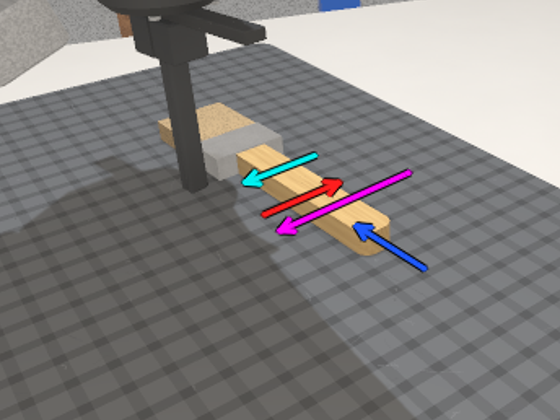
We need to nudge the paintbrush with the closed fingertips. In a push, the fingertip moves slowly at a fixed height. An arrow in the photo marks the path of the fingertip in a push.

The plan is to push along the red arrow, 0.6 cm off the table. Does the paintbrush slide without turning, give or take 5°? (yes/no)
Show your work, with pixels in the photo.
The push goes from (264, 214) to (339, 182).
In the photo, it goes mostly right.
The center of mass is at (254, 160).
The push's line passes below the center of mass.
Pushing right, below the center of mass, turns it counterclockwise.
Answer: no
